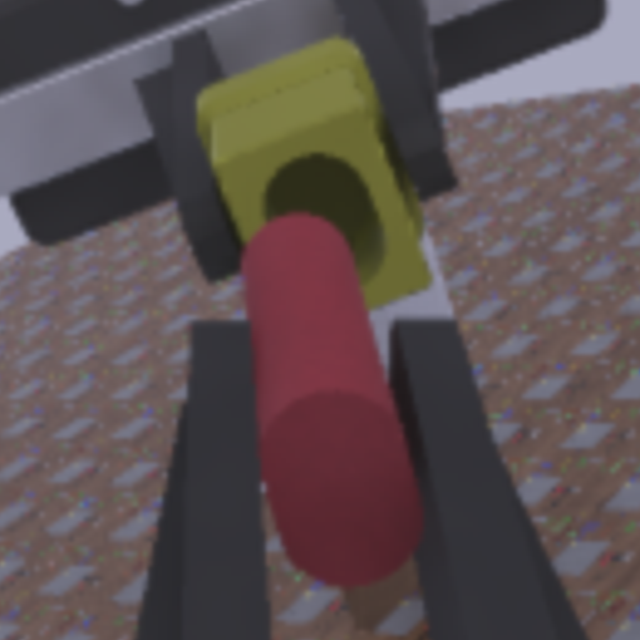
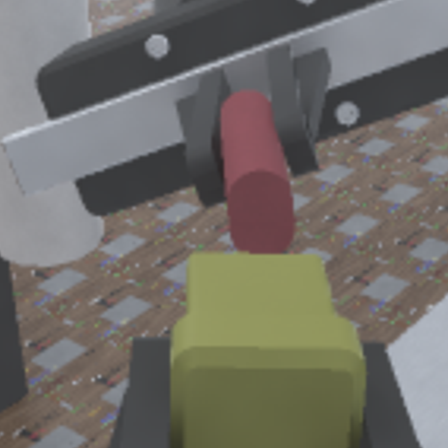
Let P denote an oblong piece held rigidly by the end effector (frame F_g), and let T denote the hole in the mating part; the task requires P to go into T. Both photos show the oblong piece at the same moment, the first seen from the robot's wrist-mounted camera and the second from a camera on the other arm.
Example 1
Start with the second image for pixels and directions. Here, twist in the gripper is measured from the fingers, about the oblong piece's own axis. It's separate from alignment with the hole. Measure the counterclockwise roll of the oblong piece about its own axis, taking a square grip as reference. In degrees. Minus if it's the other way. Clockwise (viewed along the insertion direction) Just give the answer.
+15
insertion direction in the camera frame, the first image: [-0.03, -0.24, 0.97]
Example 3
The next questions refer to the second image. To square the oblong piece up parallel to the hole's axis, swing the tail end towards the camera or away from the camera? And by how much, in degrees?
0°
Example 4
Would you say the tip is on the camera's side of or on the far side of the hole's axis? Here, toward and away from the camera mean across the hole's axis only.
camera's side
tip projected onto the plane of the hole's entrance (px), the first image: [287, 202]
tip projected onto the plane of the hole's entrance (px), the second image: [273, 302]
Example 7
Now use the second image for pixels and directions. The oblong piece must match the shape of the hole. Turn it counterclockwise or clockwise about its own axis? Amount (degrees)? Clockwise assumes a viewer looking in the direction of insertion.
6° counterclockwise
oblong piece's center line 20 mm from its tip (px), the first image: [323, 395]
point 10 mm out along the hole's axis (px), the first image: [333, 261]
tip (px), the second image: [261, 215]
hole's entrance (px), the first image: [324, 225]
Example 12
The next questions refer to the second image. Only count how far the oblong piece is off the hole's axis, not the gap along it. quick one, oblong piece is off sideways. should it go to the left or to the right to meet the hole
to the left
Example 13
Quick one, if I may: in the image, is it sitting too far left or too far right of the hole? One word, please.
right
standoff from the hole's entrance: 23.7 mm
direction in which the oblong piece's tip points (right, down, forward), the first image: [-0.03, -0.24, 0.97]
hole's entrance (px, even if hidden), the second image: [251, 328]
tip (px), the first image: [304, 291]
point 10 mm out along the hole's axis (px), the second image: [247, 286]
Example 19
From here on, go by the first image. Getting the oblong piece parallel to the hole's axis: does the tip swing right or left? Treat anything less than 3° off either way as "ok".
ok
